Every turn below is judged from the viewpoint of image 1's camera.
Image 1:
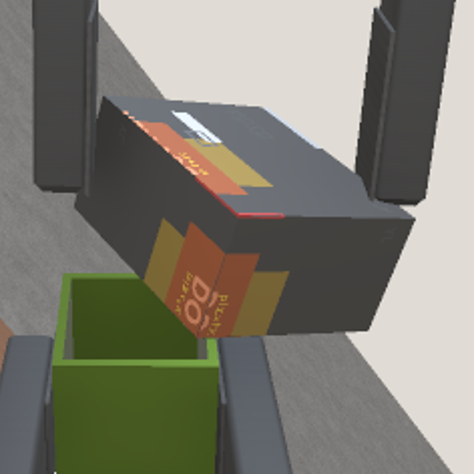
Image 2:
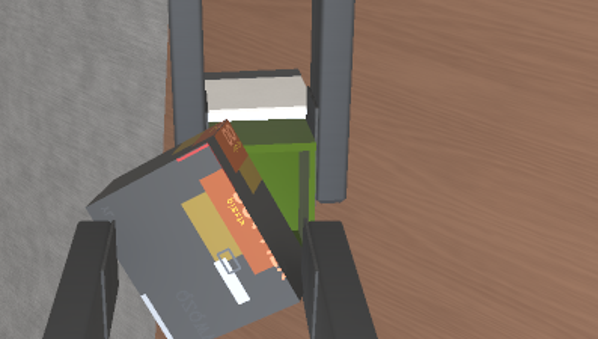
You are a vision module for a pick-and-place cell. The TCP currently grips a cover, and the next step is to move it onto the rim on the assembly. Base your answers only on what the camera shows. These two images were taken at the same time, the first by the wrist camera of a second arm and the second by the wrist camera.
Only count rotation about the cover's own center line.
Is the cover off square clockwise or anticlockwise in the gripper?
Anticlockwise

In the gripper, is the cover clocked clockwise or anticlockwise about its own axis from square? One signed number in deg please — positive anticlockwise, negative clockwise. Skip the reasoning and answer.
31
